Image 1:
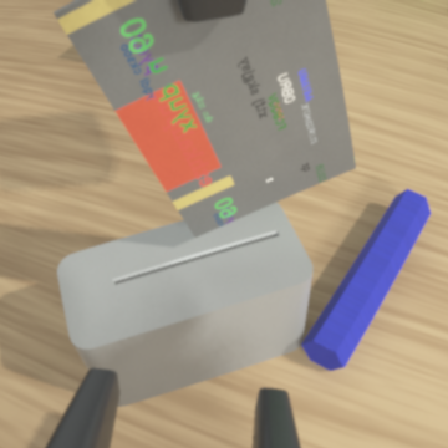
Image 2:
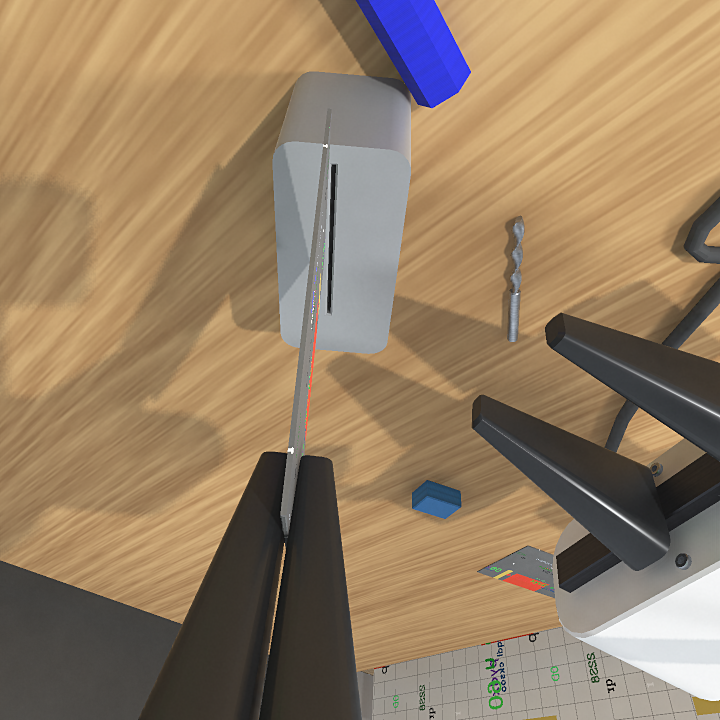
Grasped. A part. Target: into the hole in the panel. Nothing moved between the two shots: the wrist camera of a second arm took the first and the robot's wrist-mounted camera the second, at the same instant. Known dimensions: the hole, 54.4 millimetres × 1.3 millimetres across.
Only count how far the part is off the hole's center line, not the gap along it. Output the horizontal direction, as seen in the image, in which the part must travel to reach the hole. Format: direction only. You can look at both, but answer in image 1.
left

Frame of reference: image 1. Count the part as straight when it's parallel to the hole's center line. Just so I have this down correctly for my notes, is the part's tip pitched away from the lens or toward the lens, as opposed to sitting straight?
Away

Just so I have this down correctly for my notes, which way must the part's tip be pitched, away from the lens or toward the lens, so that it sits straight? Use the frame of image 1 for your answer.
Toward

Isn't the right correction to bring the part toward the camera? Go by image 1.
Yes

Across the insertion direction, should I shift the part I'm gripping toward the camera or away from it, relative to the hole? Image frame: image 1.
I should shift it toward the camera.

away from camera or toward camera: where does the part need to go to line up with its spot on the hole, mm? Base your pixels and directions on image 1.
toward camera, 8.7 mm

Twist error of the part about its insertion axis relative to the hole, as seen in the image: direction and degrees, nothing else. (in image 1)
clockwise 2°

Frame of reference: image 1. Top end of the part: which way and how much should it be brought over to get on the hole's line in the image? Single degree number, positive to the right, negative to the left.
14°

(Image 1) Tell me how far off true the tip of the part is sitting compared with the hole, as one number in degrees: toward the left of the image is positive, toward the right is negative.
-14°
